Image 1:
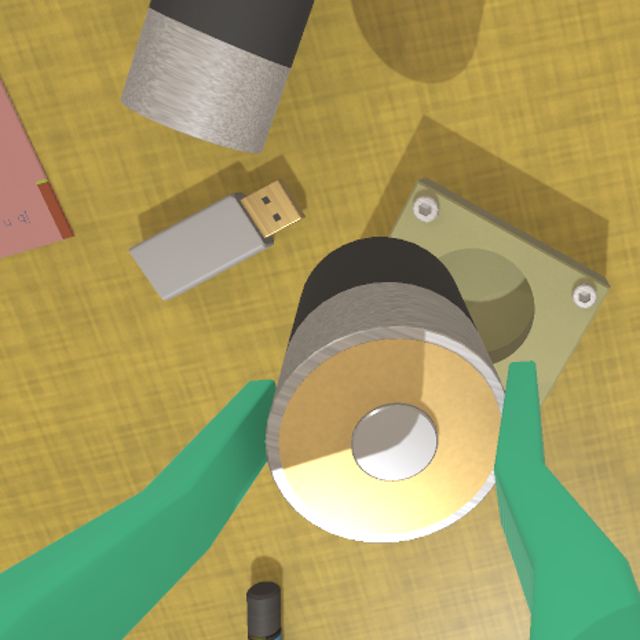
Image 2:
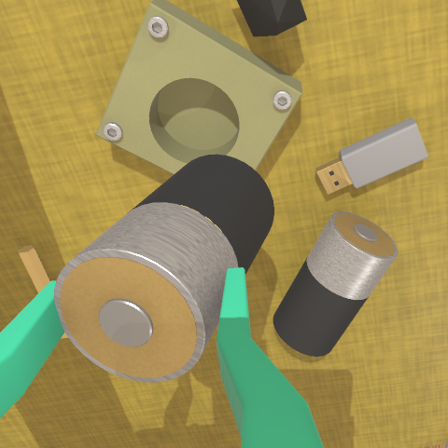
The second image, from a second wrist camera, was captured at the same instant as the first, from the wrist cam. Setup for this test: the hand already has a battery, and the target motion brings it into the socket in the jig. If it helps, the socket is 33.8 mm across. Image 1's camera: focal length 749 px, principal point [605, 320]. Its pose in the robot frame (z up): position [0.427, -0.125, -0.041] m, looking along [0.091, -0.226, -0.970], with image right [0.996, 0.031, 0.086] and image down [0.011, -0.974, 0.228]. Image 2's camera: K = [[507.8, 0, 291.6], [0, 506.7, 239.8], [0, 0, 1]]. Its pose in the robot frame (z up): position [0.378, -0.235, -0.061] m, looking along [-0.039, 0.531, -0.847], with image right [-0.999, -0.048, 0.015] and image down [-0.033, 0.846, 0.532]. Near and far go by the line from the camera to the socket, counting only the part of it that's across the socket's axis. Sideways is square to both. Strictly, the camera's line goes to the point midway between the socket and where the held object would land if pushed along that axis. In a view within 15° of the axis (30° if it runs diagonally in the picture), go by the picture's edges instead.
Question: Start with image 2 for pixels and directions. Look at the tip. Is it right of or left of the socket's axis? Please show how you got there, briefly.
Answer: Tip at [222, 205], socket at [194, 123]
Gap along the axis ≈ 47.3 mm
Pushed straight in, it lands at [234, 147]
Its miss has a component of 45.9 px right
Scale that way ≈ 2.68 px/mm
Offset = 45.9 / 2.68 = 17.1 mm
Final answer: Right
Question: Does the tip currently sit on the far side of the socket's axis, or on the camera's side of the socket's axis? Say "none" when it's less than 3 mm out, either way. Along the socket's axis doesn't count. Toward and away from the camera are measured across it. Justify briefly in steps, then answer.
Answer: Image 2: tip at [222, 205], socket at [194, 123]
Image 1: tip at [382, 313], socket at [473, 308]
Let g be the gap along the axis, d the offset away from image 2's camera, and s the offset to the right in image 2
s ≈ 17.1 mm
In image 2 it looks 19.0 mm out along the axis: 0.36 g + 0.92 d - 0.11 s = 19.0
In image 1 it looks 7.9 mm out along the axis: 0.23 g - 0.97 d + 0.05 s = 7.9
Solving: g = 47.7 mm, d = 4.0 mm
Final answer: Far side
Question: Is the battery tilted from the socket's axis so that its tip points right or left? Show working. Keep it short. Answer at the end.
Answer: Tip at [222, 205]
50 mm back along its center line: [151, 292]
If it were straight, that would be at [200, 310]
The difference has a component of 52.3 px left
At about 4.55 px/mm, that's 52.3 / 4.55 = 11.5 mm
Its rear end leans asin(11.5 / 50) = 13° that way, so its tip points right
Final answer: Right
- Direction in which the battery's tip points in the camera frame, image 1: [-0.30, -0.30, 0.91]
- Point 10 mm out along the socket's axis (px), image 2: [190, 132]
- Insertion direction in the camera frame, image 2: [-0.02, -0.53, 0.85]
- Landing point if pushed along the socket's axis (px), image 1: [417, 275]
